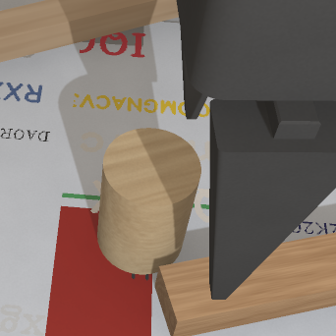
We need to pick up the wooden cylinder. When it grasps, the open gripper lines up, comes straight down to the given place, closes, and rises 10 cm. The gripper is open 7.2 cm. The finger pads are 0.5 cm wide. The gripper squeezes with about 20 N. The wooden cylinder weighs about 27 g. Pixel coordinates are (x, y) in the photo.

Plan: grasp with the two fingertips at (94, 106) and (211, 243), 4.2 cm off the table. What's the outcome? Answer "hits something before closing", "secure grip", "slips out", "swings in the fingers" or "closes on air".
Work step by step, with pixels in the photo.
Way in: clear.
The fingers overlap it by 0.6 cm from their tips.
Width at the pads: 3.4 cm
Once gripped, the pads press on it head-on.
Weight: about 27 g
Center of mass: (145, 203), 0.1 cm horizontally from the middle of where it's gripped
The pads can hold that.
Answer: secure grip
